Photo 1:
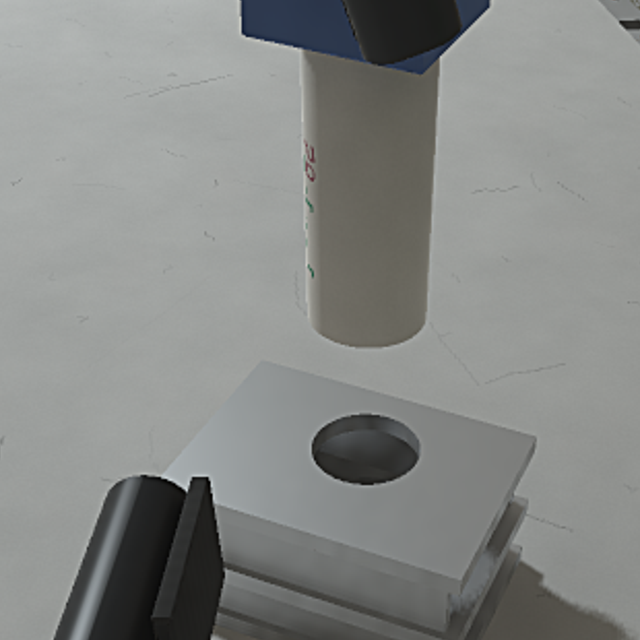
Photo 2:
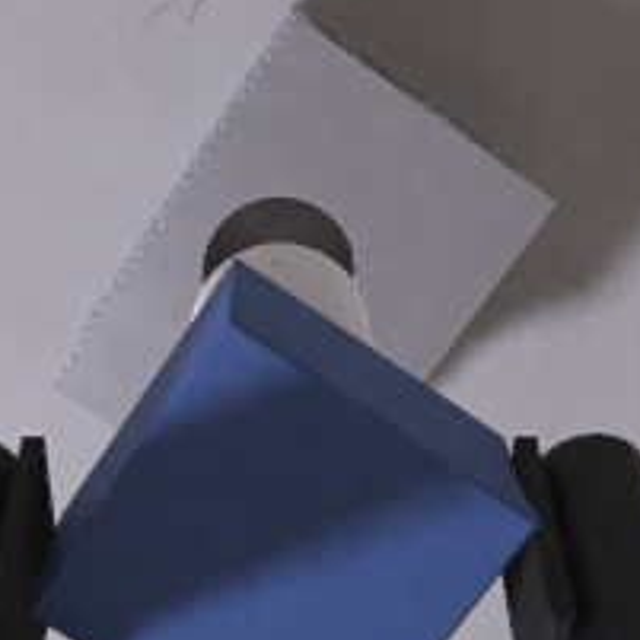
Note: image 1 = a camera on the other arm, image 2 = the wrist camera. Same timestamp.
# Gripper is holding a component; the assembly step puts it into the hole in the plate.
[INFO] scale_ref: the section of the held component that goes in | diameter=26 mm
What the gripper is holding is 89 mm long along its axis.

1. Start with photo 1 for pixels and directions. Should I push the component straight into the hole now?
Yes. It's lined up and straight, so guide it straight in.
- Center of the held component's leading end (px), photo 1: x=367, y=313
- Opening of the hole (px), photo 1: x=366, y=448
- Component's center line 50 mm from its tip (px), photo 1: x=369, y=92
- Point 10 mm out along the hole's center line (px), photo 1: x=366, y=415
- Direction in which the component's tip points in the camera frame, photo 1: [-0.06, 0.73, 0.68]
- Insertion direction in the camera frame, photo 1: [-0.05, 0.73, 0.69]
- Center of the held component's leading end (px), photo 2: x=279, y=330
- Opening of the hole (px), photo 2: x=279, y=274
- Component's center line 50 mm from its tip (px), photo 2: x=279, y=436
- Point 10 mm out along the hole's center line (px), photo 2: x=279, y=287
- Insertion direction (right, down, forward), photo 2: [0.00, -0.35, 0.94]
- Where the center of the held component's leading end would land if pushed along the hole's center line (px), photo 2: x=279, y=273
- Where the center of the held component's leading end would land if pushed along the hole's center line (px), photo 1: x=366, y=448
